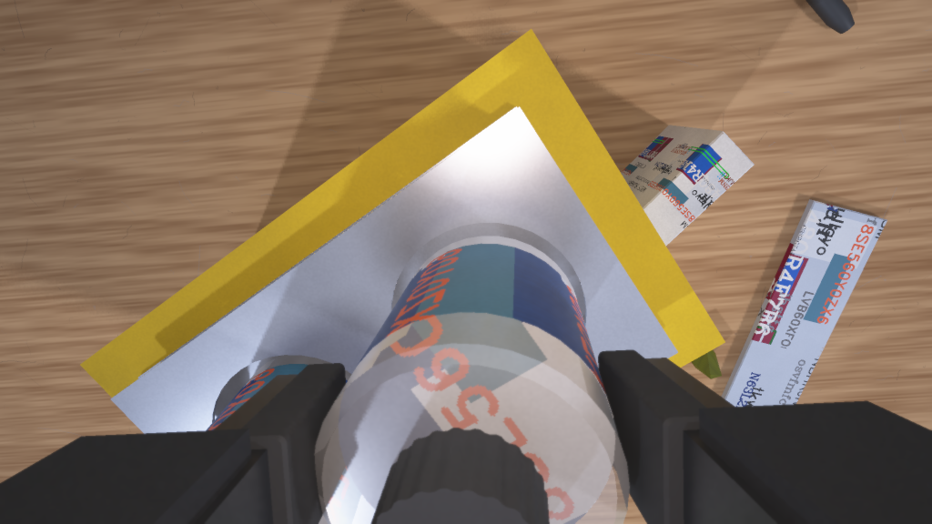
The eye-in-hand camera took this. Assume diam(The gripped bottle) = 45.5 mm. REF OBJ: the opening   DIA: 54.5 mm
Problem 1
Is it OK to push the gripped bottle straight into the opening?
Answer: No. Swing the gripped bottle's back end 3° right, pivoting on its leading end. Shift the gripped bottle 3.5 mm farther from the camera. Then slide it straight in.
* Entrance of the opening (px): (487, 318)
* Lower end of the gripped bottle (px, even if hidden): (490, 319)
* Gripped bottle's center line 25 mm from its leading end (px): (484, 363)
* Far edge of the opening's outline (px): (489, 404)
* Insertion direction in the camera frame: [0.04, -0.29, 0.96]
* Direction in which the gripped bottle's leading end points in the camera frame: [0.10, -0.28, 0.96]
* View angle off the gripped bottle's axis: 22°
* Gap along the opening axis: 9.1 mm
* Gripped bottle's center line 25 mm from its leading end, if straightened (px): (491, 364)
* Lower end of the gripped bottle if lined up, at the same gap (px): (488, 331)
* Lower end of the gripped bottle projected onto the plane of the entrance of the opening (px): (490, 306)
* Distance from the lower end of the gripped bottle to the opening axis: 3.6 mm
